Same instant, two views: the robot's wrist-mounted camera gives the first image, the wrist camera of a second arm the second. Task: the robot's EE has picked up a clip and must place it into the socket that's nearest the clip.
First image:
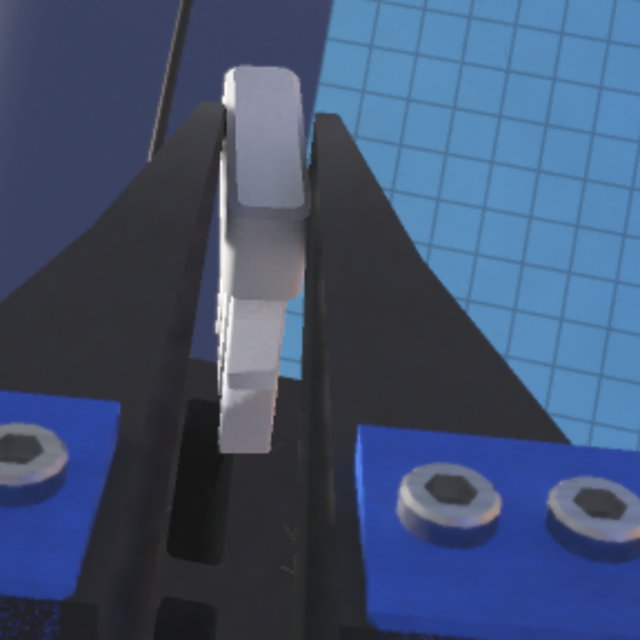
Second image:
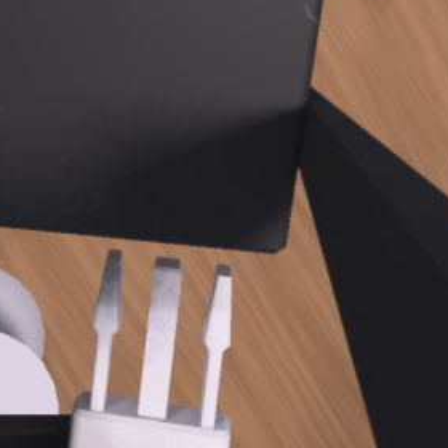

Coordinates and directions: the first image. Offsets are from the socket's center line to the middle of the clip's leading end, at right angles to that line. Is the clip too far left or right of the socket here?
right
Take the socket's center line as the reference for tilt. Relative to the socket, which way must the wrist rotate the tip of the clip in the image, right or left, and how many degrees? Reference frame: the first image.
Left, 8 degrees
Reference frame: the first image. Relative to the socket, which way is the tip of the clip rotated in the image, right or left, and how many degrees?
Right, 8 degrees
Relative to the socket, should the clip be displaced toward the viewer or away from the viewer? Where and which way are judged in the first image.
Toward the viewer
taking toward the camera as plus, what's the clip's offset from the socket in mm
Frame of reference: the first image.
-5.8 mm
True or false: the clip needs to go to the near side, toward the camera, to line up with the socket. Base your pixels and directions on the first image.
True
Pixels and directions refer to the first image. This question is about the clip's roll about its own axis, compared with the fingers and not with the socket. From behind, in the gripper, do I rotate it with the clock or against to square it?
with
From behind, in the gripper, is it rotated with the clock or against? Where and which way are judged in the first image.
against
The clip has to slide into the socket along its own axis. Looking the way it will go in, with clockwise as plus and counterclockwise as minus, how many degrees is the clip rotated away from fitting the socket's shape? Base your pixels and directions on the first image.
-6°
